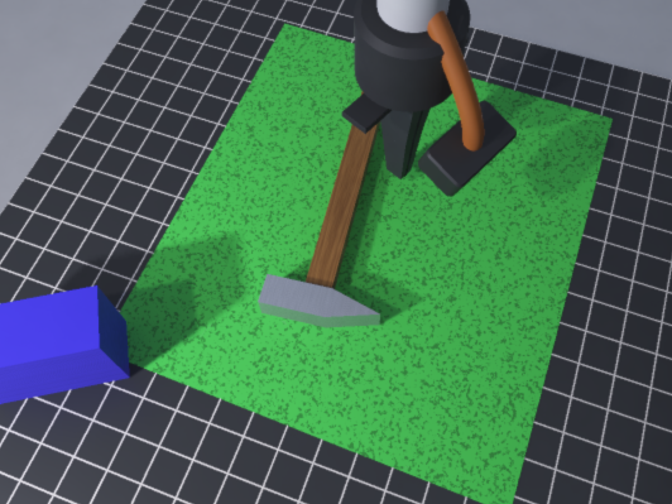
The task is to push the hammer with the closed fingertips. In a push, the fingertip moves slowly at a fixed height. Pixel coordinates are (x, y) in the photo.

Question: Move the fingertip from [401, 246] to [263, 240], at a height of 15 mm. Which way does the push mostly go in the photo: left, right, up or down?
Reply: left

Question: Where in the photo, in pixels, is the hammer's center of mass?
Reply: [316, 283]

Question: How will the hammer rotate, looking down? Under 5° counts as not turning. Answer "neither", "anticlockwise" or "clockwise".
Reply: anticlockwise
